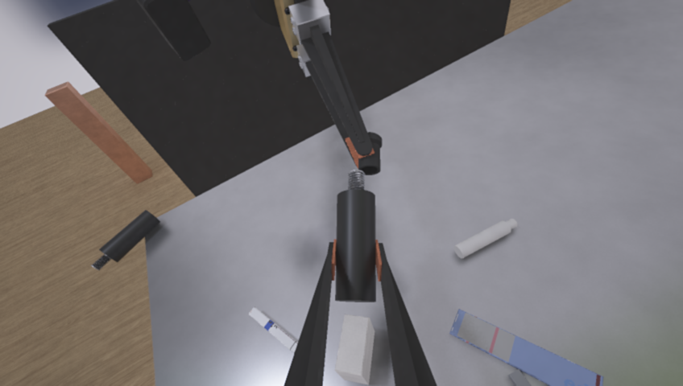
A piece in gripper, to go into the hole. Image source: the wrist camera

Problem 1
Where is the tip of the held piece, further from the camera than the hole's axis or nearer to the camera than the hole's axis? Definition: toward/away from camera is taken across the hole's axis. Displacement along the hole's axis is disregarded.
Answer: nearer
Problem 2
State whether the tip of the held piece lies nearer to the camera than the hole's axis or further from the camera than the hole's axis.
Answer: nearer
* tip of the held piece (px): (356, 173)
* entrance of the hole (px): (369, 170)
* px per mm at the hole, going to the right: 1.6
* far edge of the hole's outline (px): (369, 174)
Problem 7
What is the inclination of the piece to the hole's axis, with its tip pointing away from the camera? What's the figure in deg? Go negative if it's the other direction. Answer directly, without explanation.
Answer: 0
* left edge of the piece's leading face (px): (348, 173)
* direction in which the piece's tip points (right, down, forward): [0.03, -0.92, 0.39]
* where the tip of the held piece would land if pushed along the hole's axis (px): (356, 165)
